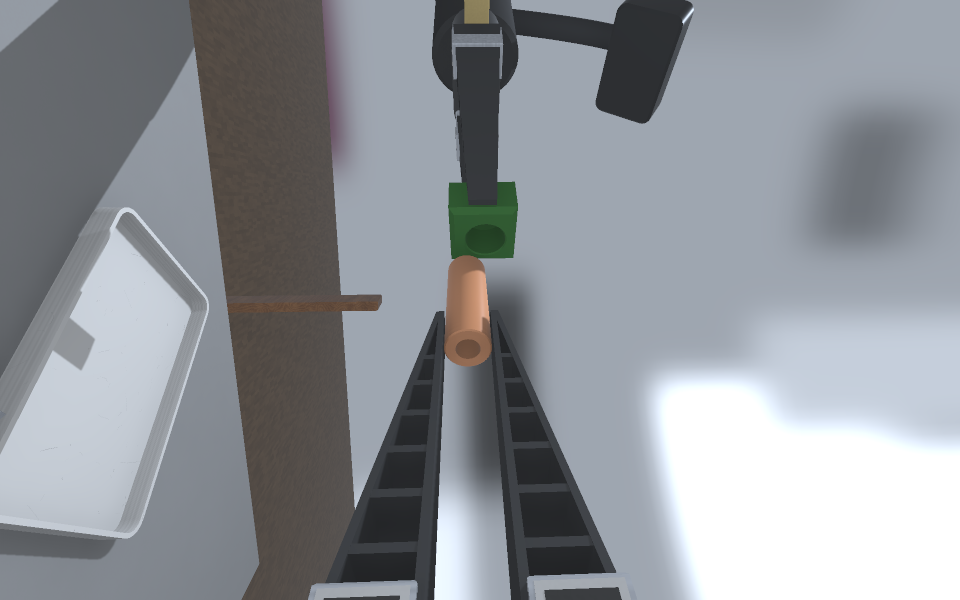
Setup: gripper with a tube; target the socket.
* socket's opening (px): (485, 240)
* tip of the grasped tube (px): (466, 271)
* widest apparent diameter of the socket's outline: 40 px
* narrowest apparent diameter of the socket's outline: 29 px
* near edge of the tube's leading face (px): (465, 255)
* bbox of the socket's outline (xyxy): [465, 225, 505, 254]
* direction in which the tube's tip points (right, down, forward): [-0.03, -0.54, 0.84]
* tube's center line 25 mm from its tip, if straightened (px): (467, 319)
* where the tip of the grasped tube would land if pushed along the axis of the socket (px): (466, 265)

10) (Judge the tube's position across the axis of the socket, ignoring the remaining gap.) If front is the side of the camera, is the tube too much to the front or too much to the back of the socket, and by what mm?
Too much to the back, 14.5 mm.

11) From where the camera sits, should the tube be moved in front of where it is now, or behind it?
in front

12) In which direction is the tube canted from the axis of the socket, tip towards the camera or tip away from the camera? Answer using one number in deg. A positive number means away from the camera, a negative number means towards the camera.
18

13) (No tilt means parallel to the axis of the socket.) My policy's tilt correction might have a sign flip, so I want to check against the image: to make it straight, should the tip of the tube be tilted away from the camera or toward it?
The tip should be tilted toward the camera.

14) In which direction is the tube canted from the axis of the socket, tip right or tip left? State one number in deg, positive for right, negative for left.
-1
